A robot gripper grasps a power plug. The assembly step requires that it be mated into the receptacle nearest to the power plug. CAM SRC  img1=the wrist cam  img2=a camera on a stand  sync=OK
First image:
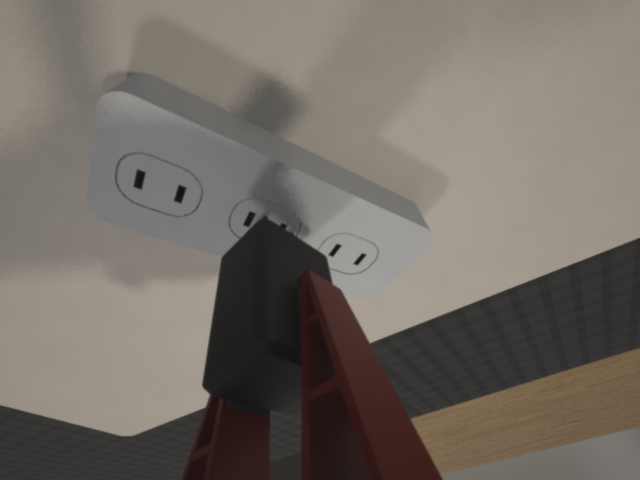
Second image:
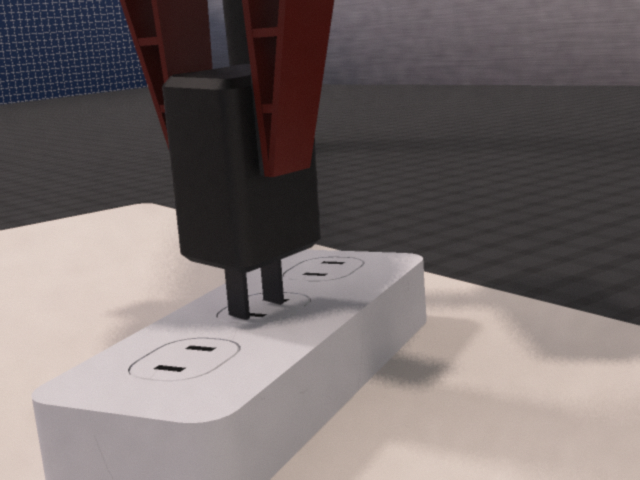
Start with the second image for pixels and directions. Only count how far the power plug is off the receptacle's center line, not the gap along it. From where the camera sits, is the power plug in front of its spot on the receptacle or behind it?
in front

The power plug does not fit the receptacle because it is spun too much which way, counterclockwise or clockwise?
clockwise

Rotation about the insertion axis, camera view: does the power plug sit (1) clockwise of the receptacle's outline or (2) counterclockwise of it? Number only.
1

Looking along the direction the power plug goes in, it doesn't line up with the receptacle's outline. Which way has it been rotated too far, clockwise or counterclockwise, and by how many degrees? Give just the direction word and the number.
clockwise 15.6

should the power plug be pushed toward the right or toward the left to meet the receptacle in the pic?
toward the right

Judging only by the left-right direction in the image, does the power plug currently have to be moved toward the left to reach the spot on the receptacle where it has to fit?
No

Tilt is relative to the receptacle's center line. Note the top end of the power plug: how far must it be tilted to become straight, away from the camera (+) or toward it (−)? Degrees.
3.2°
